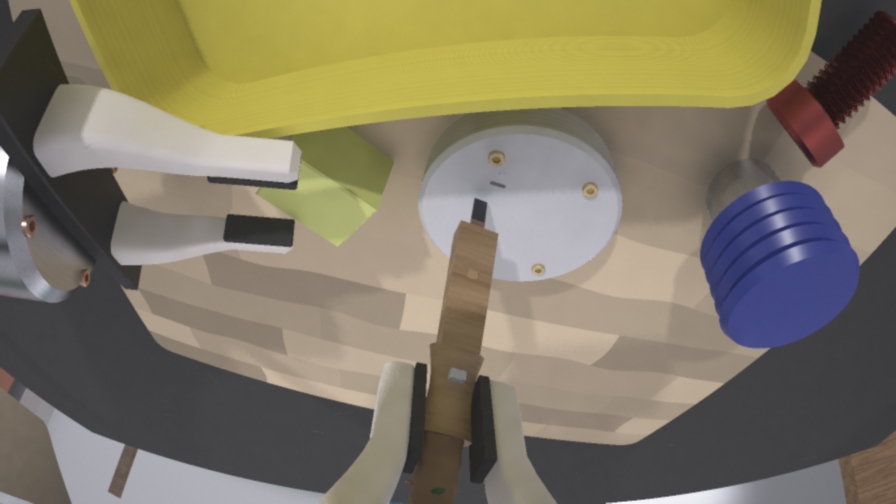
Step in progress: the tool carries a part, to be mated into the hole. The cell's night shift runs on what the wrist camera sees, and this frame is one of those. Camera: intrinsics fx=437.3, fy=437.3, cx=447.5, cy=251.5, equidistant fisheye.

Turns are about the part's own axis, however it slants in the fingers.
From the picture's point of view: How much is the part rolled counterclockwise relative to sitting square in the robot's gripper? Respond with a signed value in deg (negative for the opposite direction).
-3
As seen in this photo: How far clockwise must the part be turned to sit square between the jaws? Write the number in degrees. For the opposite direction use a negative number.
-3
